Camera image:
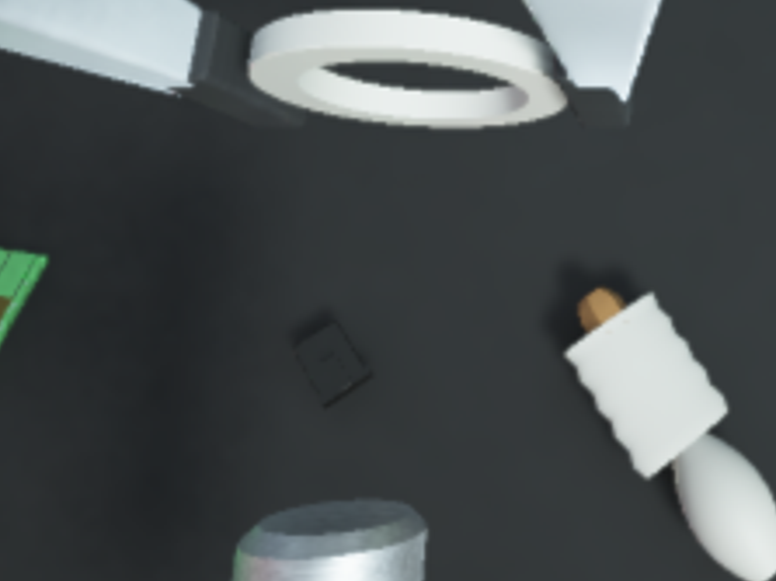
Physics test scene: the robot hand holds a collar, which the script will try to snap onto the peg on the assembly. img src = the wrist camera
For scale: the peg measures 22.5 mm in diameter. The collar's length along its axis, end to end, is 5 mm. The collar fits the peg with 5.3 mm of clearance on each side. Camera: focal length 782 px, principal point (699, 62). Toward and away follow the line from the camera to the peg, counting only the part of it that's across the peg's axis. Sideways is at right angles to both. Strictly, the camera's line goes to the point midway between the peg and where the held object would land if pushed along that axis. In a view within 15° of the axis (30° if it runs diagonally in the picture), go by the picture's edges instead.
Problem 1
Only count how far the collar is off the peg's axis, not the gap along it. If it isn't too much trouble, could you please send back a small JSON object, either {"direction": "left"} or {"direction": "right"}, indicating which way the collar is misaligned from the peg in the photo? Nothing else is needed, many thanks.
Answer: {"direction": "right"}

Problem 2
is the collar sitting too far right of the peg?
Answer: yes

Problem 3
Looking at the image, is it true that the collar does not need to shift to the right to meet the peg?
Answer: Yes
